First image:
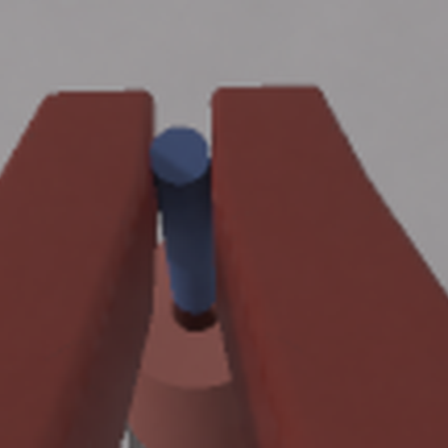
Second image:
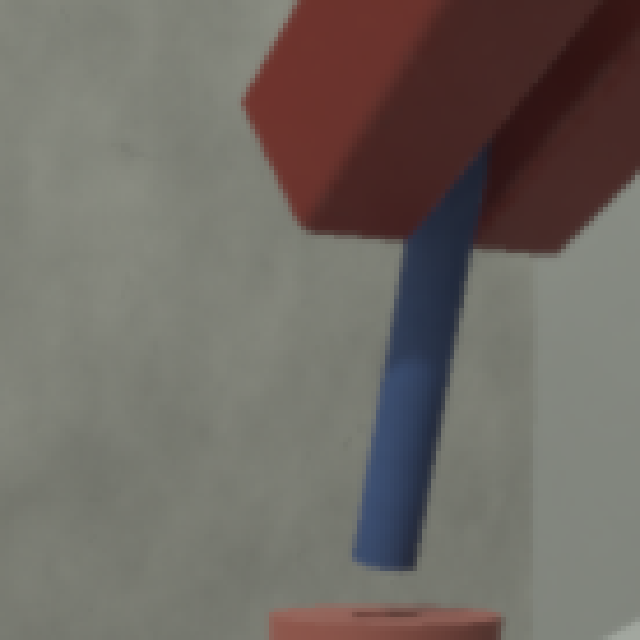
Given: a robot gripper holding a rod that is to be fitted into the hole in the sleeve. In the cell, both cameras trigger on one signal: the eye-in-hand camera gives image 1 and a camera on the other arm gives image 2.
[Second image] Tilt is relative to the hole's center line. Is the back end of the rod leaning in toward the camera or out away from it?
toward
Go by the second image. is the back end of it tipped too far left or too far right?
right
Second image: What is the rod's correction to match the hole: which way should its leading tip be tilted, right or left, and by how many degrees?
Right, 9 degrees
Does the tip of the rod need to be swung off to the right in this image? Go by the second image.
Yes.
